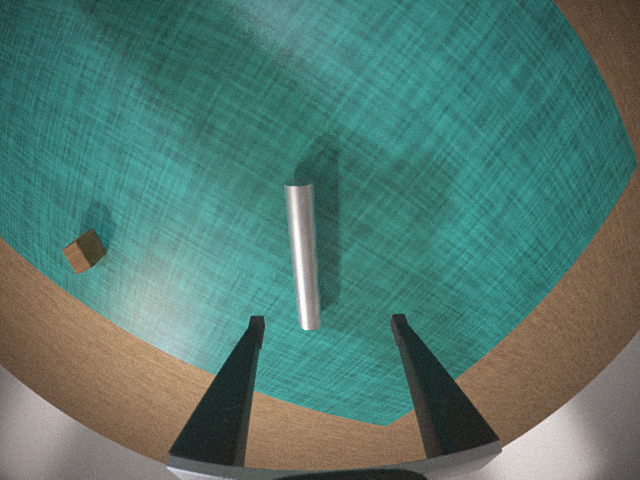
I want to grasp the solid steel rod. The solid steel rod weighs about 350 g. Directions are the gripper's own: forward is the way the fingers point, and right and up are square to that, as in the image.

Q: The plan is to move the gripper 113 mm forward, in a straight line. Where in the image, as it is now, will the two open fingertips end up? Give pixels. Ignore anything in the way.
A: [281, 233] and [362, 233]

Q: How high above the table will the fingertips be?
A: -29 mm

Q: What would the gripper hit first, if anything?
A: The table
